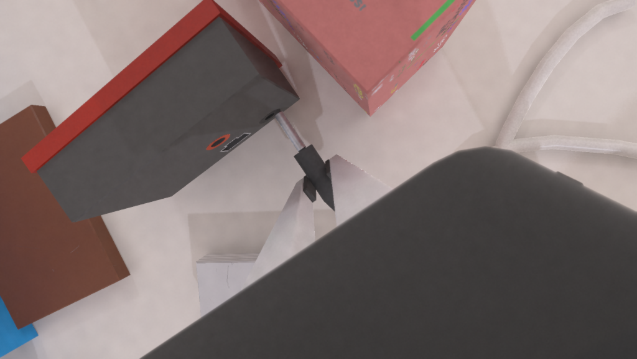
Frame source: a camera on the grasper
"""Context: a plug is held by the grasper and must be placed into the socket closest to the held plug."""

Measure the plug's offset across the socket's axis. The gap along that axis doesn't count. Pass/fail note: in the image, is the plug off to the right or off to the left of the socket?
Off to the right
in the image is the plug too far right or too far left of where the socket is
too far right
